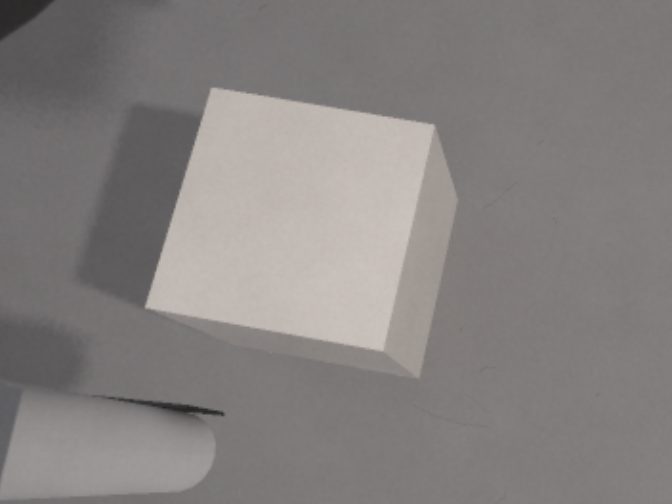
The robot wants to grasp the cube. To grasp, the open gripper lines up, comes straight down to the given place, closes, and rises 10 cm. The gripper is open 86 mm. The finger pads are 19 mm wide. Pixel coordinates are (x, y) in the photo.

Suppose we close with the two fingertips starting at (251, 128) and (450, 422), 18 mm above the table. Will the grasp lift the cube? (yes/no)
yes
